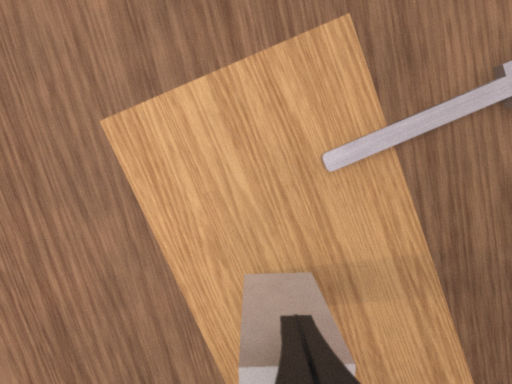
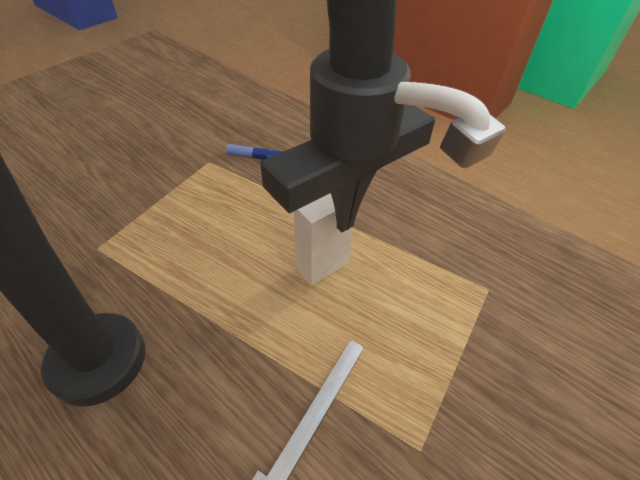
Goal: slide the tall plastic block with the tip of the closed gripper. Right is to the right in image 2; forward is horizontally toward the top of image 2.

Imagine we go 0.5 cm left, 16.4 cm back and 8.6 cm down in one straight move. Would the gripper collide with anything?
No.
